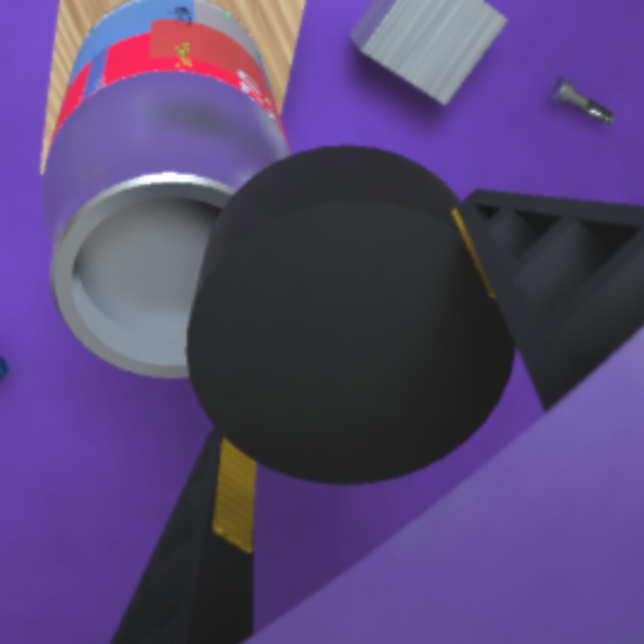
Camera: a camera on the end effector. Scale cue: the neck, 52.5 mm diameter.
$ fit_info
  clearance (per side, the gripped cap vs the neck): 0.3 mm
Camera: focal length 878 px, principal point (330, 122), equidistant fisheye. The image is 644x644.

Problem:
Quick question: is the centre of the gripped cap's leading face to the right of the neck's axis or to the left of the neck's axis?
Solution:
Right
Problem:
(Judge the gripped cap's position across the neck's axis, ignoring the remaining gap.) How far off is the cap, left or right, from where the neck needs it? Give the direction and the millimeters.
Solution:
35.5 mm right
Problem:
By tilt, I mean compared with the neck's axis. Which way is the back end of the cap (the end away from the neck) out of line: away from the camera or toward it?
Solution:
Toward it
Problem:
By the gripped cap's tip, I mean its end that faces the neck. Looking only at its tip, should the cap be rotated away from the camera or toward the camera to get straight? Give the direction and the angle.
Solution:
Toward the camera, 8°
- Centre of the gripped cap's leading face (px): (343, 279)
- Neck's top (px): (172, 286)
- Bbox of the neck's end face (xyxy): [54, 181, 288, 377]
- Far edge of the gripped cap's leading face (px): (357, 395)
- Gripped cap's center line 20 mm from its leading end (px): (349, 325)
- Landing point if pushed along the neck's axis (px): (335, 256)
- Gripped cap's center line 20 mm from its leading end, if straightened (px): (363, 336)
